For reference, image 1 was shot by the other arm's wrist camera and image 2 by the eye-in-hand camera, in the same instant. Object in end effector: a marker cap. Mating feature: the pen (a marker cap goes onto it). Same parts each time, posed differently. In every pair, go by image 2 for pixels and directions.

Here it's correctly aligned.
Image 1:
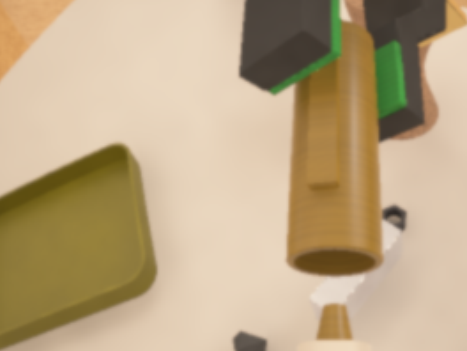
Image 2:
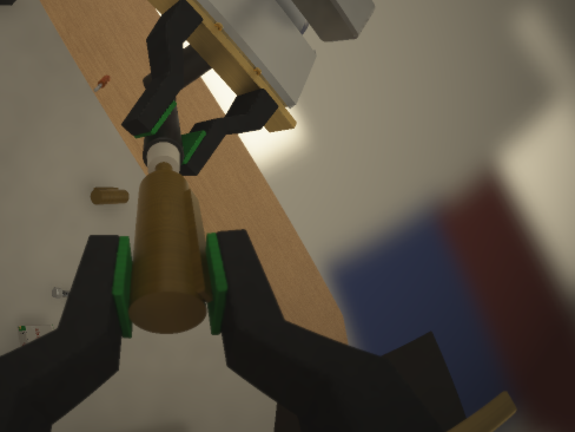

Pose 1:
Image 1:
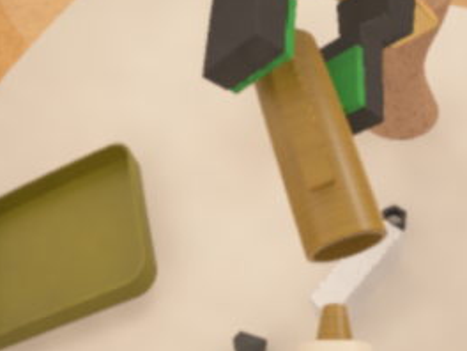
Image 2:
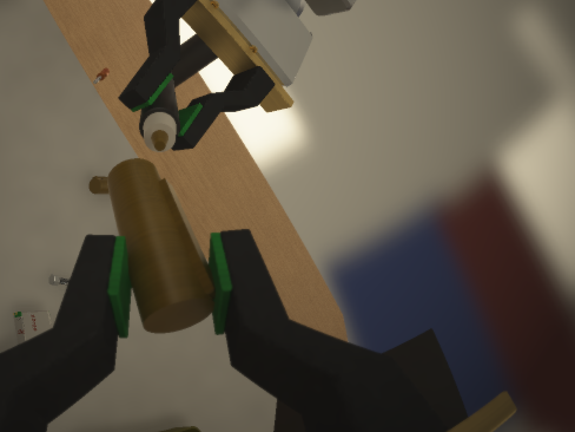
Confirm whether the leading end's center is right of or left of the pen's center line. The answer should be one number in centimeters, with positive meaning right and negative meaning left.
-0.9

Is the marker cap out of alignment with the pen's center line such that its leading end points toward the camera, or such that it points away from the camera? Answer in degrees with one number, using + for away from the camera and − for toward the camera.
-9

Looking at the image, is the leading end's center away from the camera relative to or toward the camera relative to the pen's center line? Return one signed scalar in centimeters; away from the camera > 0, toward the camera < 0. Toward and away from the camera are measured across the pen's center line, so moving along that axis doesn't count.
0.6

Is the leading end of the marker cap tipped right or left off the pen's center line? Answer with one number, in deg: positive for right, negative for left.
-16
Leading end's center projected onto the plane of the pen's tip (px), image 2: (135, 158)

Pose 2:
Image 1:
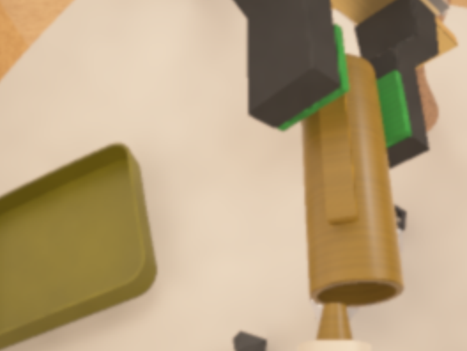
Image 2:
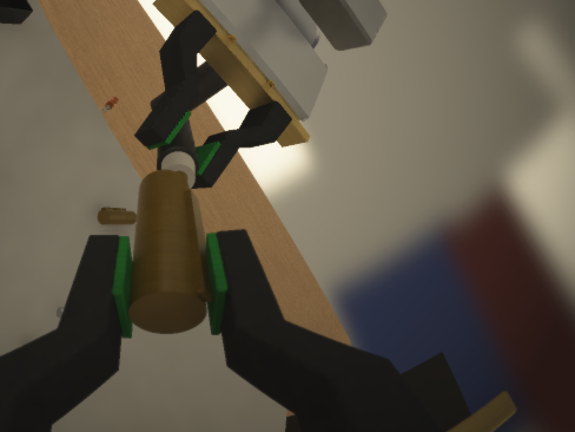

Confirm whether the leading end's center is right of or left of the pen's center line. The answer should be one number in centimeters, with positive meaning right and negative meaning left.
-0.6

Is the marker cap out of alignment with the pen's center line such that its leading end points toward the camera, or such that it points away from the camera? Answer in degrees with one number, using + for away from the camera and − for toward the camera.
-5

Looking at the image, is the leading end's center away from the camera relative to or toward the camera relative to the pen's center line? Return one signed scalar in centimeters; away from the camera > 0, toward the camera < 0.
-0.1

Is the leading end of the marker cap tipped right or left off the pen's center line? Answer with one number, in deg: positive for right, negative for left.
-1
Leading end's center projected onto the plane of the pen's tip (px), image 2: (164, 186)
